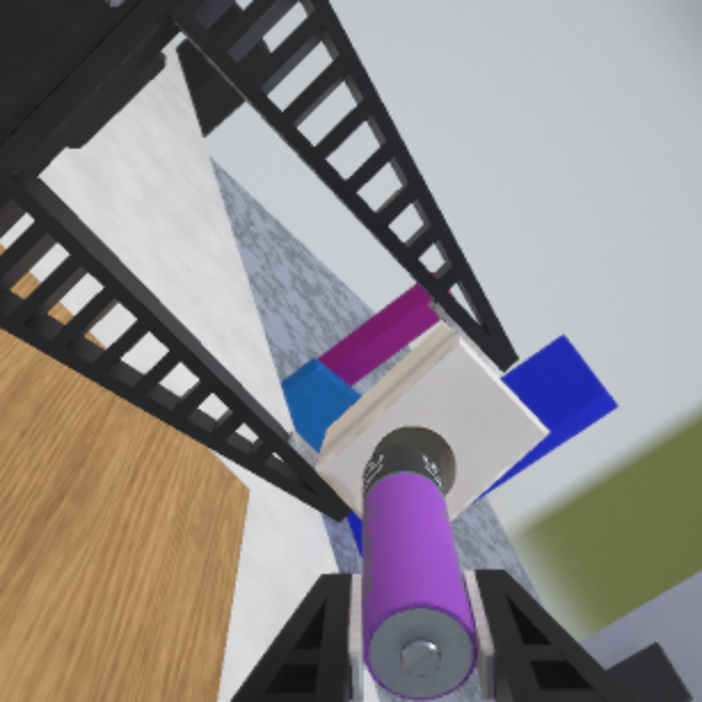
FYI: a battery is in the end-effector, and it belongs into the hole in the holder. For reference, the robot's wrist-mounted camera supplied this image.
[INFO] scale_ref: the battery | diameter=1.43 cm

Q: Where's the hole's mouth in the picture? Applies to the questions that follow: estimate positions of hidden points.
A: (413,468)
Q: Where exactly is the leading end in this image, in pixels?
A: (400,480)
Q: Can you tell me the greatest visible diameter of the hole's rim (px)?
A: 86 px
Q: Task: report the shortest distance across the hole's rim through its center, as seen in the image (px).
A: 84 px
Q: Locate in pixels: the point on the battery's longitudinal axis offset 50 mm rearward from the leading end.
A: (420,653)
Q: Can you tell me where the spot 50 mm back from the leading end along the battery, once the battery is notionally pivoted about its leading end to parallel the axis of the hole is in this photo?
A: (414,582)
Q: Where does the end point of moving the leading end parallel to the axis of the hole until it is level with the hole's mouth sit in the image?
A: (399,466)
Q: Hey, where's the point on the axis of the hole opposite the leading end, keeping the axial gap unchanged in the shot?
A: (415,482)
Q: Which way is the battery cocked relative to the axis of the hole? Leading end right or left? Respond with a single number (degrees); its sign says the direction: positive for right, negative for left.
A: -1.0
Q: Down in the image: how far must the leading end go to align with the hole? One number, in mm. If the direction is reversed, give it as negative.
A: 0.3
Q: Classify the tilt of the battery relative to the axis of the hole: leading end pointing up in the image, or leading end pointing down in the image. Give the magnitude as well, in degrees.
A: Up, 10.8°
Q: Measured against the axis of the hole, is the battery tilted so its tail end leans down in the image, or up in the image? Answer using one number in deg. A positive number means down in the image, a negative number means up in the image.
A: 10.8
